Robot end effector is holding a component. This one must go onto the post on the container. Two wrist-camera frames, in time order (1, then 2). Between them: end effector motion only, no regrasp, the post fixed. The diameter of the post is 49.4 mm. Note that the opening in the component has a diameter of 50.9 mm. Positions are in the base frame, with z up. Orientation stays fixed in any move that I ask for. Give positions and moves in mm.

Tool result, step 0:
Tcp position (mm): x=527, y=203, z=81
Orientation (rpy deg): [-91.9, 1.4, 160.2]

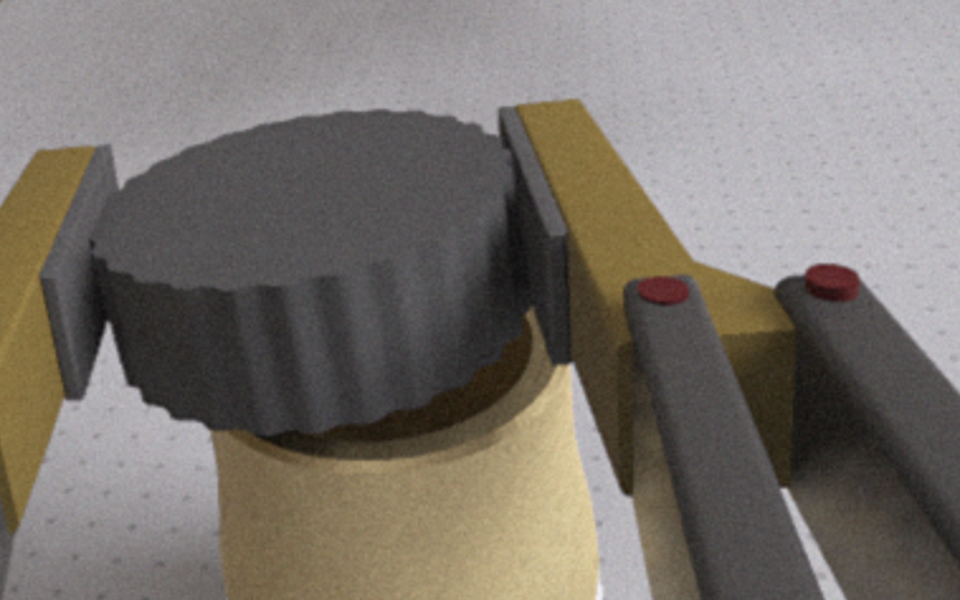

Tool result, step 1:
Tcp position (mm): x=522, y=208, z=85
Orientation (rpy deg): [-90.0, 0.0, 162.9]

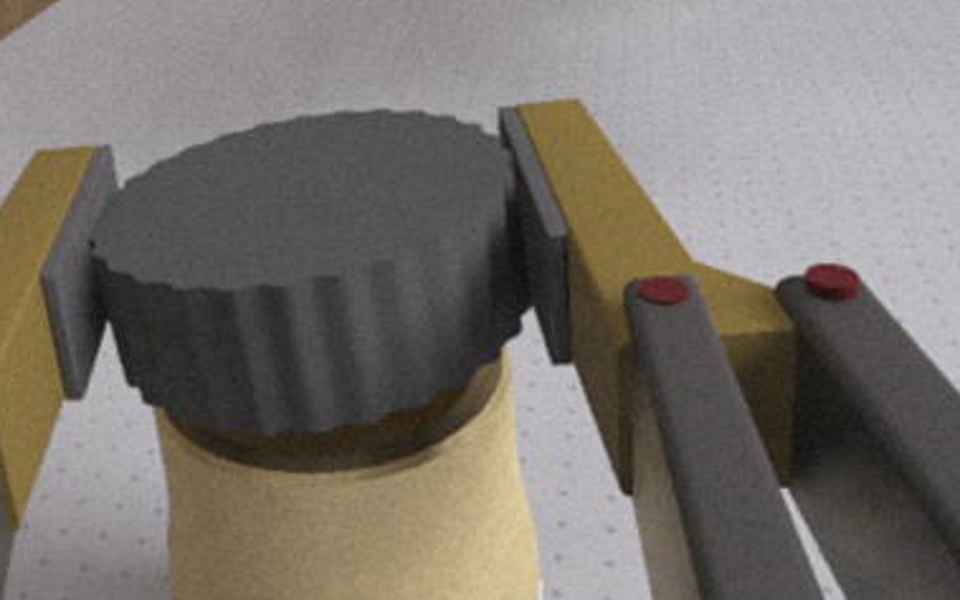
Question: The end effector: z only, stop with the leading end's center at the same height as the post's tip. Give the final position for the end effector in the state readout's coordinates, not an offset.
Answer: x=522, y=208, z=77
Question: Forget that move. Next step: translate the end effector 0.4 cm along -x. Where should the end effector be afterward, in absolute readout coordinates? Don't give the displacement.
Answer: x=518, y=208, z=85
